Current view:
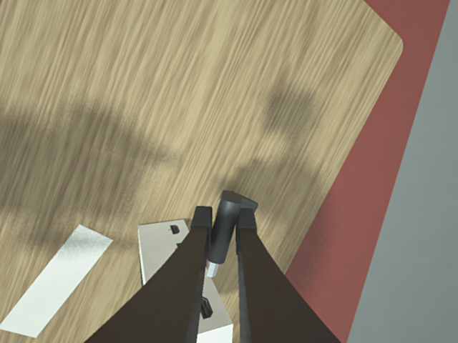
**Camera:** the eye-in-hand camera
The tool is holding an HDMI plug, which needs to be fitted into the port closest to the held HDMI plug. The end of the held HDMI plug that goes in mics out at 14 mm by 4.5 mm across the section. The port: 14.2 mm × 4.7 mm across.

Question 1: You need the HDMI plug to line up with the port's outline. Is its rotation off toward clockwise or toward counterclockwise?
It's off toward clockwise.
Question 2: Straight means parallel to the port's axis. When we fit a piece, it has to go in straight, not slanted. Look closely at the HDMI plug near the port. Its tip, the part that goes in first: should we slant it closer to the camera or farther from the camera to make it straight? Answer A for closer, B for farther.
B
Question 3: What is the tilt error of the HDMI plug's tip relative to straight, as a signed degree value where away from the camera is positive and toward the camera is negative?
-3.4°
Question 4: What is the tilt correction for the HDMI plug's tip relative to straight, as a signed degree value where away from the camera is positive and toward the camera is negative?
+3.4°
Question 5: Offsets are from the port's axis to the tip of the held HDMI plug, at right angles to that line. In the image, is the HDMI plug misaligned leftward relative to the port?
No
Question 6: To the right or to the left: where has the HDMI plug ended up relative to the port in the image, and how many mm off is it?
To the right, 3.3 mm
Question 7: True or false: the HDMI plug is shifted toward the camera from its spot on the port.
True
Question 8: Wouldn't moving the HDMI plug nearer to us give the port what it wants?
No
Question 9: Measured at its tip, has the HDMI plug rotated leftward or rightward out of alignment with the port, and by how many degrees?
Leftward, 12.0°
